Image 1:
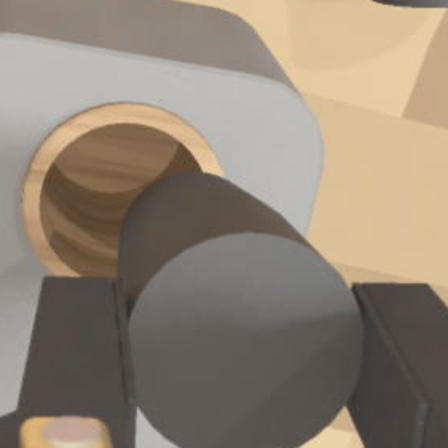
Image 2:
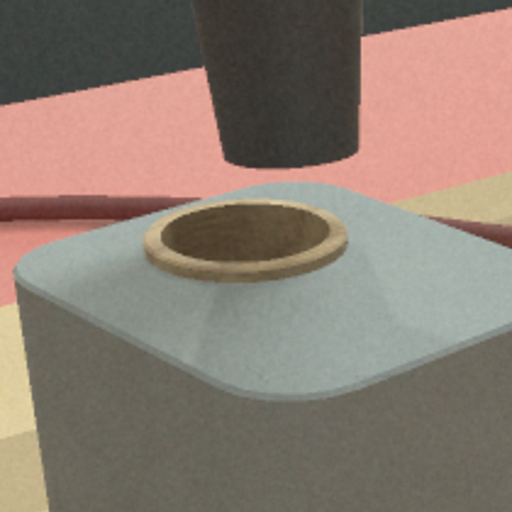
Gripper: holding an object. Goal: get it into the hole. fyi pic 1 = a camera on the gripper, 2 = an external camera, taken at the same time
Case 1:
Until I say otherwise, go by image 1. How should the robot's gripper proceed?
Swing the object's back end 2.7 degrees left and 4.2 degrees away from the camera, pivoting on its tip. Shift the object 8 mm left and 4 mm towards the camera. Then guide it straight in.
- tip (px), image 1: [190, 241]
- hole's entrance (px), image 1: [124, 206]
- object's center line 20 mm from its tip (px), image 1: [210, 282]
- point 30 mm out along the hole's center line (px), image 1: [135, 282]
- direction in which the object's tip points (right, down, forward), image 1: [-0.03, -0.30, 0.95]
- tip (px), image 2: [291, 152]
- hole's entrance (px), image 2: [245, 231]
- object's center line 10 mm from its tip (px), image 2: [284, 78]
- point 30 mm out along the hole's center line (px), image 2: [229, 10]
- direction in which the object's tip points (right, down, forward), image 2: [0.04, 0.88, 0.47]
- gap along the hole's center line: 9 mm
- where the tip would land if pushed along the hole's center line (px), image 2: [295, 218]
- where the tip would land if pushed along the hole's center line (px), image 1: [184, 219]
